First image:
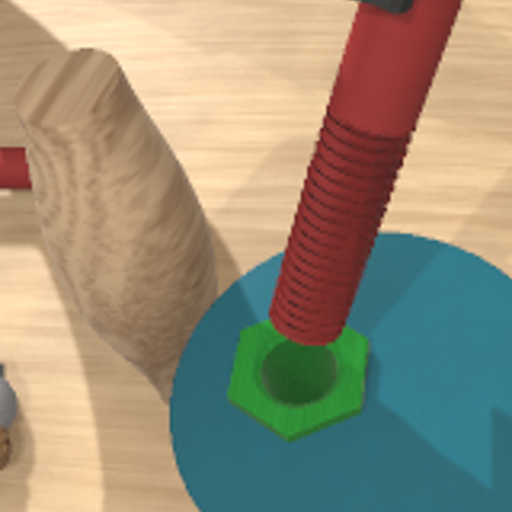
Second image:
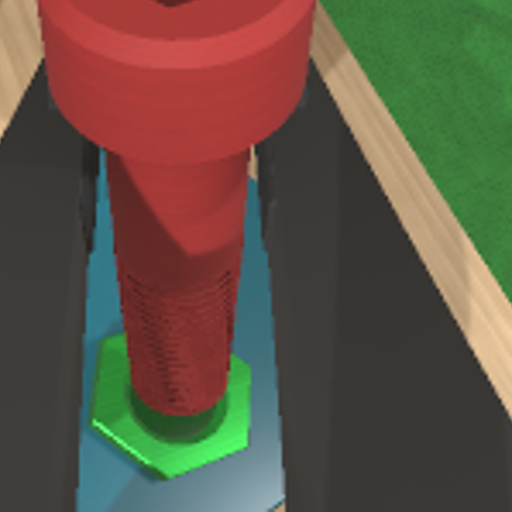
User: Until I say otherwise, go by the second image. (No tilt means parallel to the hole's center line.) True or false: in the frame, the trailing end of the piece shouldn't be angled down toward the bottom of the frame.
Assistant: False
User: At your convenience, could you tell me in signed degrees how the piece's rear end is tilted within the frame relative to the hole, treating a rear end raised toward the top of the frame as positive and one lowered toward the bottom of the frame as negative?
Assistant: +6°
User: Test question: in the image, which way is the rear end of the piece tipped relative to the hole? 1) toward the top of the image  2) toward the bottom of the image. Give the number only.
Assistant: 1
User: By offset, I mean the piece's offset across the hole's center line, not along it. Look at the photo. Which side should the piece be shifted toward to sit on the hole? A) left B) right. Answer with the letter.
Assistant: B
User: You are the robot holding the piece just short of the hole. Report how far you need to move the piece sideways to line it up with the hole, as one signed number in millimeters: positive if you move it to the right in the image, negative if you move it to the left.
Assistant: +5.9 mm
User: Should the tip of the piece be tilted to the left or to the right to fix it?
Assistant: The tip should be tilted to the left.
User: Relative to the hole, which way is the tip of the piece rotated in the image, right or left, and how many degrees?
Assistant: Right, 24 degrees
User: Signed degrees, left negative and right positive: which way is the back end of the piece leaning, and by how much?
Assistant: -24°
